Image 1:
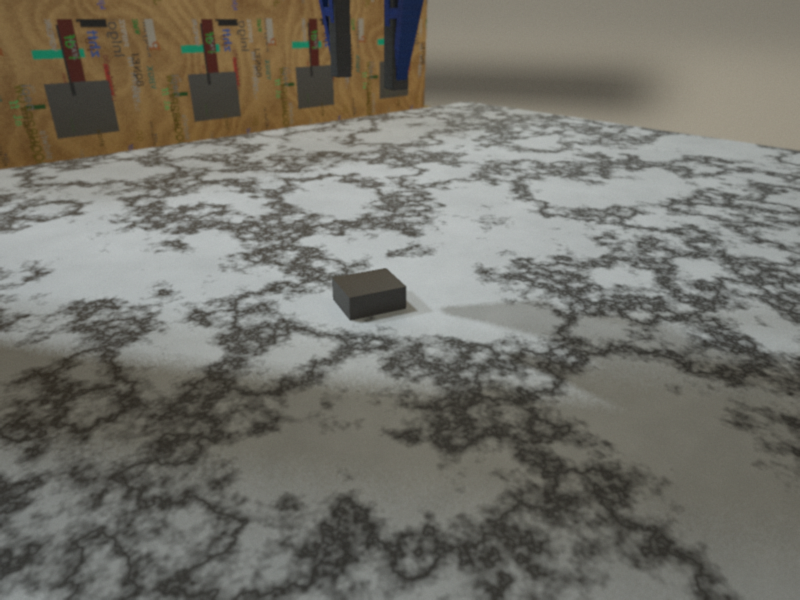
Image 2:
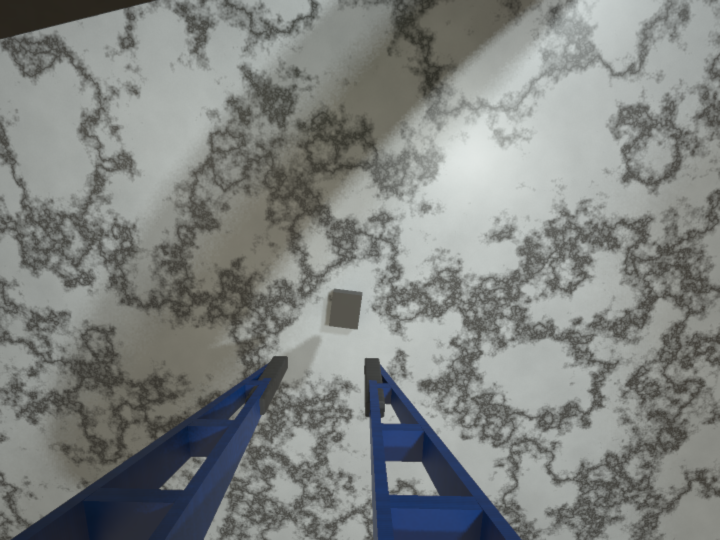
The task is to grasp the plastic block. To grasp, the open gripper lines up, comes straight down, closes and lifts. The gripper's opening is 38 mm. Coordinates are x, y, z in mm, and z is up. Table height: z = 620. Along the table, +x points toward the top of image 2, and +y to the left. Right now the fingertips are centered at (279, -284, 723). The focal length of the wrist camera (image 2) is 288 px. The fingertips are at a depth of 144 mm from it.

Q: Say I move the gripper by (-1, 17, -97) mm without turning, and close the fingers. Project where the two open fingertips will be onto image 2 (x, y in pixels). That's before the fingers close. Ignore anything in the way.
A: (297, 306) and (343, 307)

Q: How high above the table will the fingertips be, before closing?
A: 6 mm

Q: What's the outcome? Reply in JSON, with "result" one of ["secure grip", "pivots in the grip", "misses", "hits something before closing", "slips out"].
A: {"result": "hits something before closing"}
